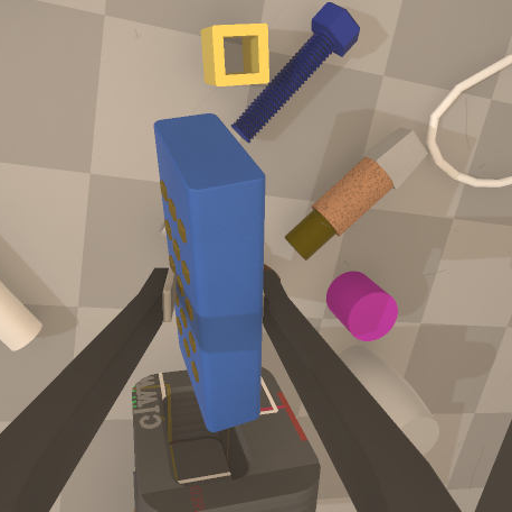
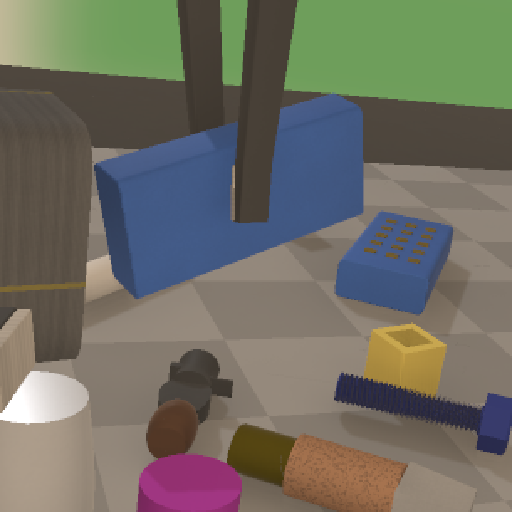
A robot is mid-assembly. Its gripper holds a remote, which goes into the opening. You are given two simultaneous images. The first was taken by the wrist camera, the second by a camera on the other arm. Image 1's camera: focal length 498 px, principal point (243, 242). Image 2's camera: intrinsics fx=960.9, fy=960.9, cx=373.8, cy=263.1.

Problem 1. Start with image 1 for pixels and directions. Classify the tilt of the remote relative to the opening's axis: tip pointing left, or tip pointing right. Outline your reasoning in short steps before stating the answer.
Tip at (217, 377)
50 mm back along its center line: (209, 252)
If it were straight, that would be at (220, 228)
The difference has a component of 10.4 px left
At about 3.64 px/mm, that's 10.4 / 3.64 = 2.9 mm
Its rear end leans asin(2.9 / 50) = 3° that way, so its tip points right
Answer: Right
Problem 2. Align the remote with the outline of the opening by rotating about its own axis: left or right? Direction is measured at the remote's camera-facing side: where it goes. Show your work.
Across its tip, its midline runs from (191, 384) to (241, 370)
Matched to the opening, that would run from (191, 382) to (242, 371)
So it's rolled about 5° right
Answer: Left
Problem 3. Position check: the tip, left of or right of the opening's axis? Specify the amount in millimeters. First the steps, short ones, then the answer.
Tip at (217, 377), opening at (202, 427)
Gap along the axis ≈ 15.4 mm
Pushed straight in, it lands at (216, 416)
Its miss has a component of 13.8 px right
Scale that way ≈ 3.07 px/mm
Offset = 13.8 / 3.07 = 4.5 mm
Answer: Right, 4.5 mm
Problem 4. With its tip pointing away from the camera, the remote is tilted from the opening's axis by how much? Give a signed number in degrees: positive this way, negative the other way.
16
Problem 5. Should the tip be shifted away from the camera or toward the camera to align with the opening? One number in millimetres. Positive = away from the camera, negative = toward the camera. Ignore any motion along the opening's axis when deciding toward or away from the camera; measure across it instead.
-5.3
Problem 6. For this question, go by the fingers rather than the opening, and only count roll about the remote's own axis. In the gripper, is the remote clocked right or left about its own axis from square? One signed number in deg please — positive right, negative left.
18
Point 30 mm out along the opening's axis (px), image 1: (203, 345)
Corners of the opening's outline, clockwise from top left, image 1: (160, 391), (220, 384), (252, 472), (177, 485)
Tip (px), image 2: (115, 233)
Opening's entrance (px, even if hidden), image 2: (54, 213)
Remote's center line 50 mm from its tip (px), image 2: (268, 181)
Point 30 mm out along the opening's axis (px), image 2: (160, 211)
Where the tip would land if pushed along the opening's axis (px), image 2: (59, 234)
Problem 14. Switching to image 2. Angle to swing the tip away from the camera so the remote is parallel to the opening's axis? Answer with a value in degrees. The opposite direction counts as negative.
1
